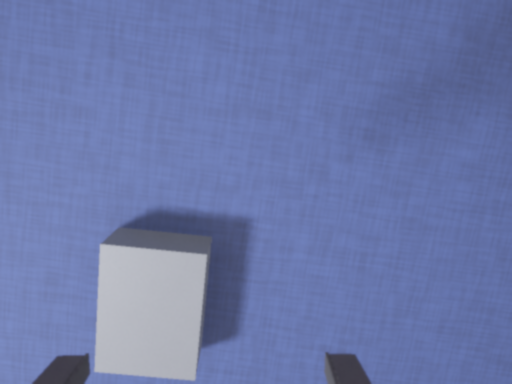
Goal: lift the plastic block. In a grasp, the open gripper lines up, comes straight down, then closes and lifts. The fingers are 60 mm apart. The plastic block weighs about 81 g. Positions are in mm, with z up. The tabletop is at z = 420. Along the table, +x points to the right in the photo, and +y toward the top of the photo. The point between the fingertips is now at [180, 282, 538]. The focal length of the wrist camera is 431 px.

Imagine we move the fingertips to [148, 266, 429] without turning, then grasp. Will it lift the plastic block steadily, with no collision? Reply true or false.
true
